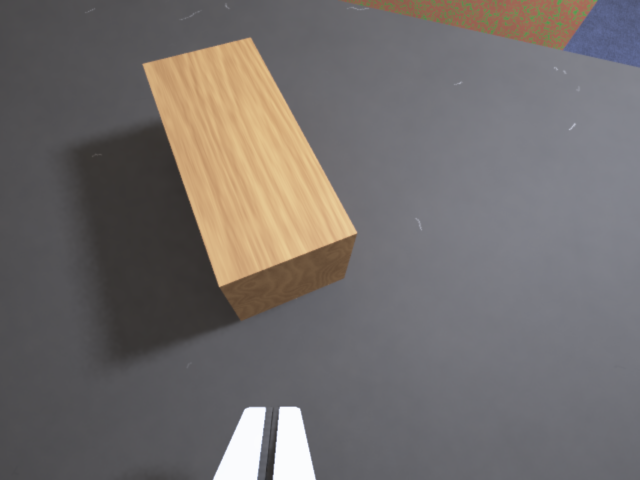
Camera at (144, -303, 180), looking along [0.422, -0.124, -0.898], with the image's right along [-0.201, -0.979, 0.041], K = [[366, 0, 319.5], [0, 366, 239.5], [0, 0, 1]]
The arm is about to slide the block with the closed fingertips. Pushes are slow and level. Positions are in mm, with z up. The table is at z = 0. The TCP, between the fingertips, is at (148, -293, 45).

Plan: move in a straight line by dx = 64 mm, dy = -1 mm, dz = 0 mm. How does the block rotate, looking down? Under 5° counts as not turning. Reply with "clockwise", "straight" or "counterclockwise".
straight

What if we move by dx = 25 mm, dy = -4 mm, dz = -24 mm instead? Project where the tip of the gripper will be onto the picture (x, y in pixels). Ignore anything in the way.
(277, 347)

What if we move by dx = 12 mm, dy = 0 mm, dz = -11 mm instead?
(270, 378)

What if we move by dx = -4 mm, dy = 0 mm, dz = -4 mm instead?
(275, 424)

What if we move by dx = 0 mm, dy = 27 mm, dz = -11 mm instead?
(197, 430)
